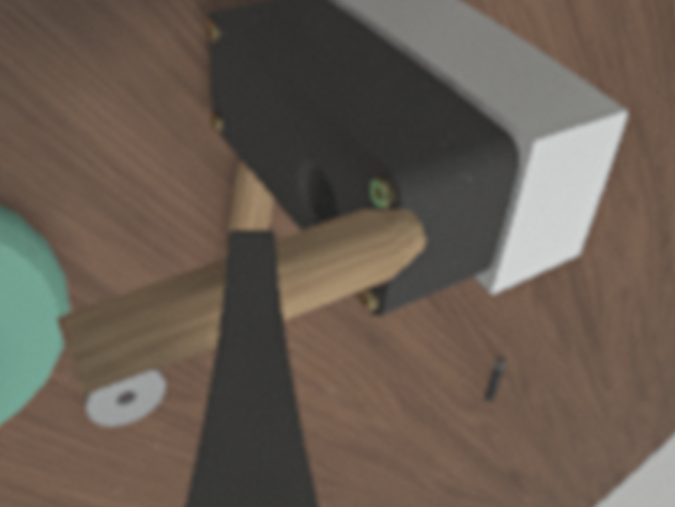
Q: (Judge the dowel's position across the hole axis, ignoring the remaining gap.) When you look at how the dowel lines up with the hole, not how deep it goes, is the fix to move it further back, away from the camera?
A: Yes
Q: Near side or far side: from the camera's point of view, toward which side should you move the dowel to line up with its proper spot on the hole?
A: Far side
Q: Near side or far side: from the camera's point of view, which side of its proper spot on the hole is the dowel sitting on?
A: Near side
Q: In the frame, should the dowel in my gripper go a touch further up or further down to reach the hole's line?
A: up
